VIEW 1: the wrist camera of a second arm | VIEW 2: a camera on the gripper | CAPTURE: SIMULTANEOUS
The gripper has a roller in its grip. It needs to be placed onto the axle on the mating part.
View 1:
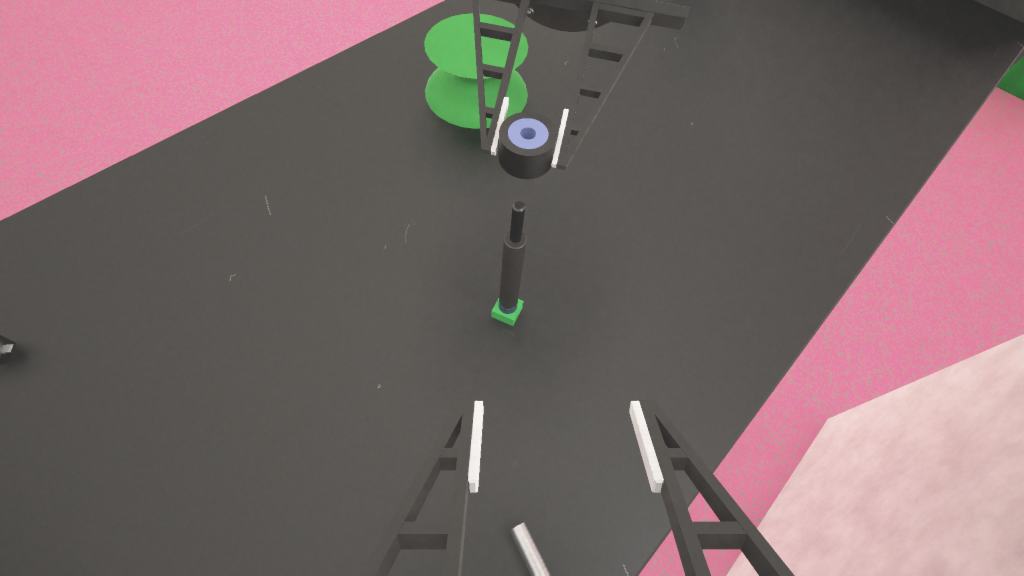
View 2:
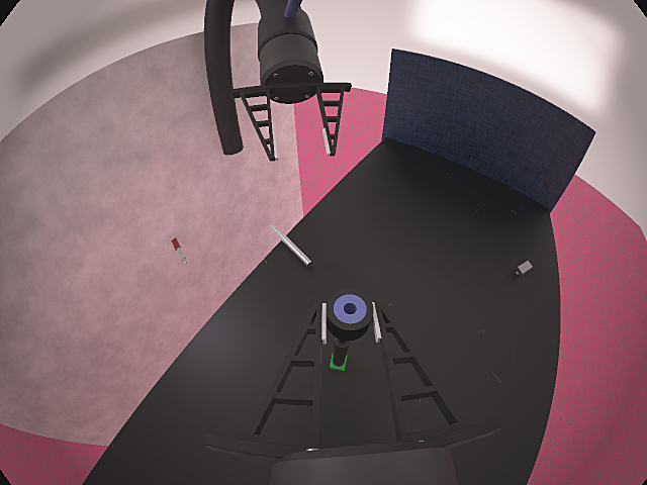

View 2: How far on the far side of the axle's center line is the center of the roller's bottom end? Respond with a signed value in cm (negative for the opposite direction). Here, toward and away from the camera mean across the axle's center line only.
-0.62
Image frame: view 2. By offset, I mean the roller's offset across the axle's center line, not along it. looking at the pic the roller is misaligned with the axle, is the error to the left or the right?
to the right
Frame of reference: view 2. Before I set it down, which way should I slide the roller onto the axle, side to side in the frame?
Left
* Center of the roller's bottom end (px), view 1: (525, 158)
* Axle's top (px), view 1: (519, 205)
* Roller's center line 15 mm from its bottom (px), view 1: (527, 136)
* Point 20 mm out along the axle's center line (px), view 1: (522, 179)
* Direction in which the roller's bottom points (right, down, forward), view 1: [-0.04, 0.45, 0.89]
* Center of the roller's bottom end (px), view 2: (347, 321)
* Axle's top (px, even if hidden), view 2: (344, 327)
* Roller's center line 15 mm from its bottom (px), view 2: (349, 310)
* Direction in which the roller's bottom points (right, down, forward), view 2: [0.00, 0.67, 0.74]
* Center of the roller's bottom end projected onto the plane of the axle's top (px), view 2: (345, 335)
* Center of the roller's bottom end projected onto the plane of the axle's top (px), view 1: (521, 196)
